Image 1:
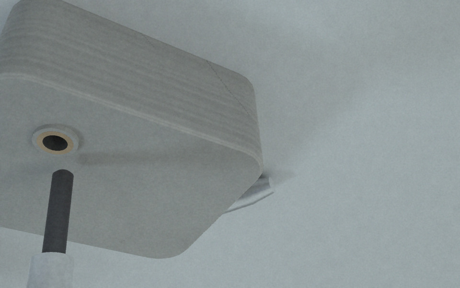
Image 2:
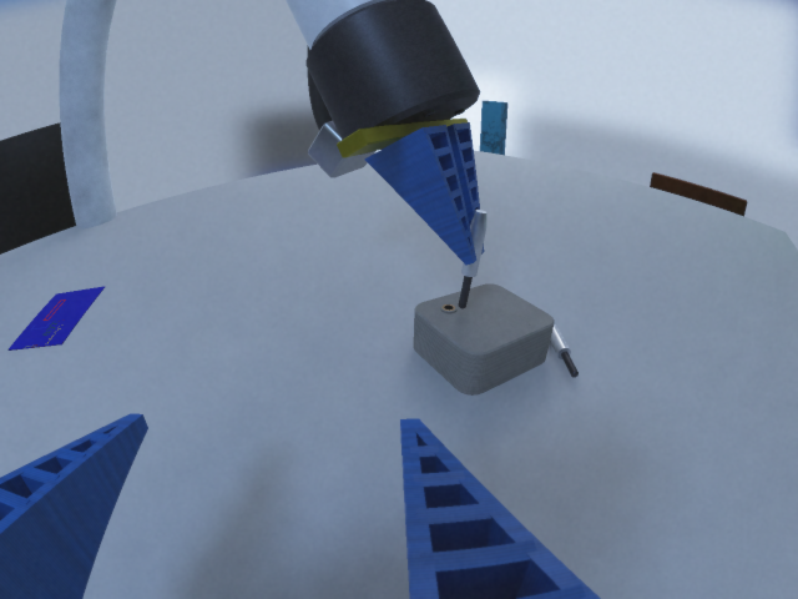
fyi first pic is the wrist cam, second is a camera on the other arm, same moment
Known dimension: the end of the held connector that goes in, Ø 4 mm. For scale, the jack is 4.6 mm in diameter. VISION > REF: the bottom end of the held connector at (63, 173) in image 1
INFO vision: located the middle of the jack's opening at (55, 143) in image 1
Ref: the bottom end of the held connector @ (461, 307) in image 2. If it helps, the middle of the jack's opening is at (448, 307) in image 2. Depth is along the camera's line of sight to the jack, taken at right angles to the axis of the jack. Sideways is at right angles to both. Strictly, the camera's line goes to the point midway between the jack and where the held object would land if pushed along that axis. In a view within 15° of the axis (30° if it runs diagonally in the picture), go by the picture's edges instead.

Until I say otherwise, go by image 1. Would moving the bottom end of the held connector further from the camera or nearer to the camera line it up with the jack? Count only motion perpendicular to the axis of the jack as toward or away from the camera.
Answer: Nearer
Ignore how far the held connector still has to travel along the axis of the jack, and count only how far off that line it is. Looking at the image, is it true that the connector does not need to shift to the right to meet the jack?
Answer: Yes
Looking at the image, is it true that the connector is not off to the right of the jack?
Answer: No
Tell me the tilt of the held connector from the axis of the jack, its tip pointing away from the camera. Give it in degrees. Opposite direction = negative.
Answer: -4
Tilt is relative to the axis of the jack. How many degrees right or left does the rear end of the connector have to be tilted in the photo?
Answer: 4° left.
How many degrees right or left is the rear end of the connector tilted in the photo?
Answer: 4° right.
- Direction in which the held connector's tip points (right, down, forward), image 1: [-0.09, -0.82, 0.57]
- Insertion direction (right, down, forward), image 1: [-0.05, -0.76, 0.65]
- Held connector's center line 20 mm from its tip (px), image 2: (469, 269)
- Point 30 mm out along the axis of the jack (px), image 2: (452, 250)
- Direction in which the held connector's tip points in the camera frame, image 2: [-0.11, 0.87, 0.48]
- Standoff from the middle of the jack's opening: 2.0 mm
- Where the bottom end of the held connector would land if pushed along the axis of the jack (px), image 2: (461, 310)
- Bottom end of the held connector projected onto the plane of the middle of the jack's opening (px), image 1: (65, 164)
